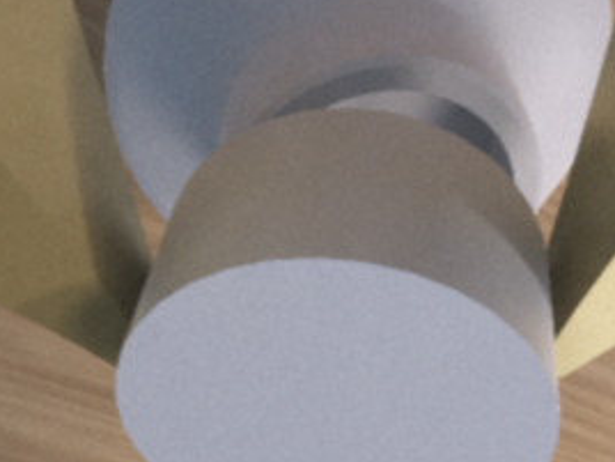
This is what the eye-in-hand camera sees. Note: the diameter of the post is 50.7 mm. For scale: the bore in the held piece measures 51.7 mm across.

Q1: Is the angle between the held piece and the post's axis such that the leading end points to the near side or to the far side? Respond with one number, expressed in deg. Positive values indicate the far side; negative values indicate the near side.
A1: 3
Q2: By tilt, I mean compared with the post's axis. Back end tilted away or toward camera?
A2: toward
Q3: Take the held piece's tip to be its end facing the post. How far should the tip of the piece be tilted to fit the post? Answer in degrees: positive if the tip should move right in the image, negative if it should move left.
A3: -11°
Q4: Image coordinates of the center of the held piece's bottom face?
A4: [353, 284]
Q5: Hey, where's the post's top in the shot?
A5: [383, 216]
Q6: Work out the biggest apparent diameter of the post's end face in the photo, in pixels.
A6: 314 px
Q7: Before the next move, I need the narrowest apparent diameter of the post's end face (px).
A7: 254 px
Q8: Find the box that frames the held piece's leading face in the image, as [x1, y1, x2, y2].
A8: [167, 106, 546, 407]
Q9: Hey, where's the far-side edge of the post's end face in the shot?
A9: [400, 323]
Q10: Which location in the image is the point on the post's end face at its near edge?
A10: [361, 70]
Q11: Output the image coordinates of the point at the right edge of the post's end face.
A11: [537, 184]
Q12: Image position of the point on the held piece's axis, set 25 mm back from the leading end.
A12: [337, 412]
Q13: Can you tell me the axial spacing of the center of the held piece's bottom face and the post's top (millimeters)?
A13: 14 mm
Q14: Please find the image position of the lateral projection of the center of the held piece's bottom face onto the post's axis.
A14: [395, 275]
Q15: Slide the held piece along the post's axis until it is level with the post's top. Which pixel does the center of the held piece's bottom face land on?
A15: [344, 225]
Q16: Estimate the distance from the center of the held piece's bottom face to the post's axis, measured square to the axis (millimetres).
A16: 6 mm
